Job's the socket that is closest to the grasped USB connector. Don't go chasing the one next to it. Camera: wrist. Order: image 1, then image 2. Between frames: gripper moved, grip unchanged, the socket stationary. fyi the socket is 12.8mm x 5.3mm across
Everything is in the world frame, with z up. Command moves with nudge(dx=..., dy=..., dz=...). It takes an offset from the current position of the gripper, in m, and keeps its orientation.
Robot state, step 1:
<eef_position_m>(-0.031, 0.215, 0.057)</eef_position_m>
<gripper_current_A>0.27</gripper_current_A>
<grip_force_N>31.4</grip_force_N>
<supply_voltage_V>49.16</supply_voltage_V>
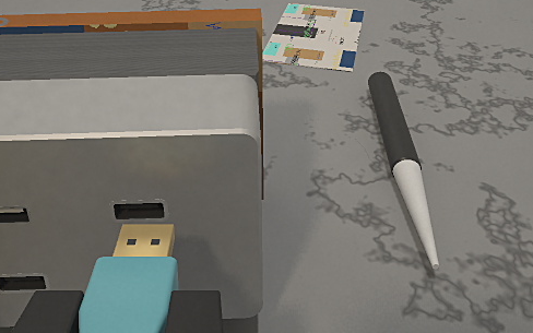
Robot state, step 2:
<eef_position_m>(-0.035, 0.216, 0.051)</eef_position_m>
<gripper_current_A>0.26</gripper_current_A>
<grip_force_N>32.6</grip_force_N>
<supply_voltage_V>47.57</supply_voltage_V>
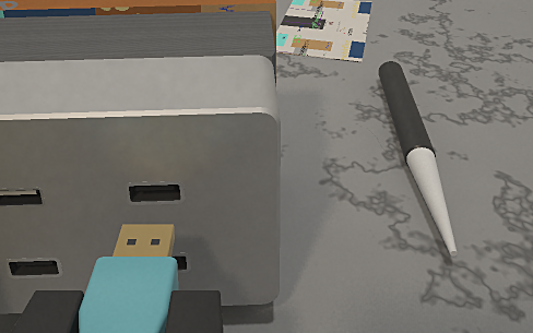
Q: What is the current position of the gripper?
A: (-0.035, 0.216, 0.051)
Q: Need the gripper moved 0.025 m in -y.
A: nudge(dx=0.000, dy=-0.025, dz=0.000)
